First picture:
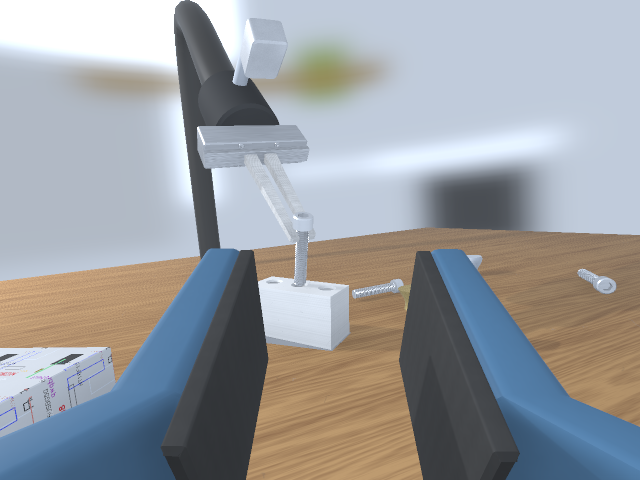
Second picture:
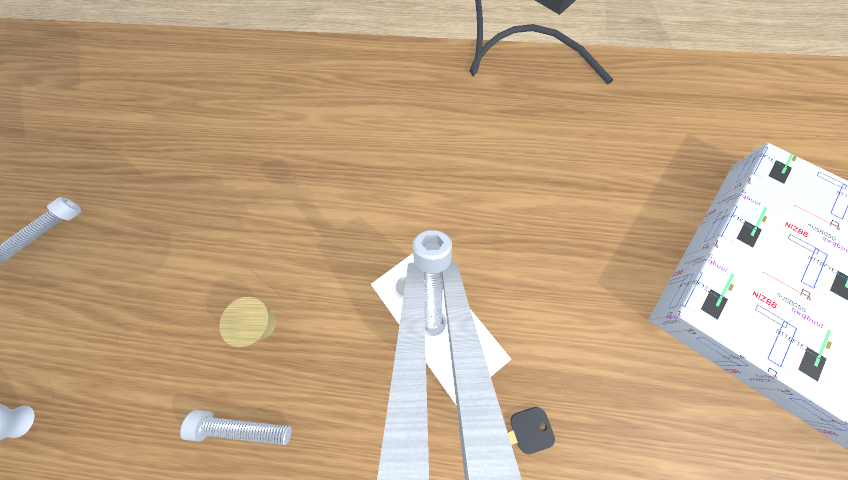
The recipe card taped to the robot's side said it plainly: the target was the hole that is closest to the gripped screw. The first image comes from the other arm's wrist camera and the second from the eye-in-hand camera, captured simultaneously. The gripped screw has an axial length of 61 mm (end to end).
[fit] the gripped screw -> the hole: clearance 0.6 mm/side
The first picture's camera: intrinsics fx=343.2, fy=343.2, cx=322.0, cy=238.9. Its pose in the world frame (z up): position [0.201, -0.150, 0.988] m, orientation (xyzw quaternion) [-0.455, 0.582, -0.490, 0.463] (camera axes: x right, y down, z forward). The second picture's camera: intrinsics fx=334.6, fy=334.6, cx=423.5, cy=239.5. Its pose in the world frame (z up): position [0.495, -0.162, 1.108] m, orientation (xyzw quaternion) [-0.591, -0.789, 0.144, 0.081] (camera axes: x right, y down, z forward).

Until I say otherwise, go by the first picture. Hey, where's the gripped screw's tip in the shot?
[299, 282]

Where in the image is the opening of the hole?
[299, 284]

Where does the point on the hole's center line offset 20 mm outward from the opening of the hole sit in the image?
[298, 260]

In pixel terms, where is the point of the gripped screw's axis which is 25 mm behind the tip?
[301, 256]

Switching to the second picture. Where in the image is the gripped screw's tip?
[432, 320]

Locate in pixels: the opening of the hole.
[432, 322]

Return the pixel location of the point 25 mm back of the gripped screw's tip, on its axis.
[432, 293]

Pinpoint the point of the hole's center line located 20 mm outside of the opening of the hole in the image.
[429, 315]

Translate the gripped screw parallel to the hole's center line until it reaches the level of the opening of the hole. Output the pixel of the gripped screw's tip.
[432, 321]

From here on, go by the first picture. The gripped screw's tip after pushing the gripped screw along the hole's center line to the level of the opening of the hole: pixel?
[300, 284]

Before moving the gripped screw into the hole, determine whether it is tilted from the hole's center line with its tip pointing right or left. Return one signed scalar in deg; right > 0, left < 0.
-3

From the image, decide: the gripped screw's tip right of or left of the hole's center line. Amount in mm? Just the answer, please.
0 mm

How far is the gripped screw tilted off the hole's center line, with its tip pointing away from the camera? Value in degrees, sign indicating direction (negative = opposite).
20

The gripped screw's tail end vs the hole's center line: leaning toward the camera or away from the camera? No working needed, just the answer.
Toward
